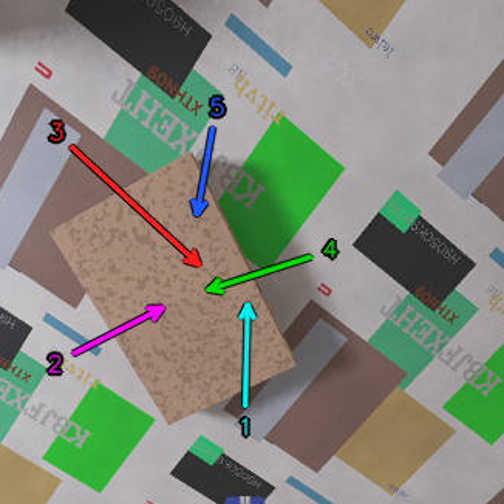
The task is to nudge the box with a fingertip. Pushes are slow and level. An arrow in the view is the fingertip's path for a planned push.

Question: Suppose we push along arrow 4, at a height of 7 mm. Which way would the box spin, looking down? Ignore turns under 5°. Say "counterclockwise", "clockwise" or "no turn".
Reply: no turn
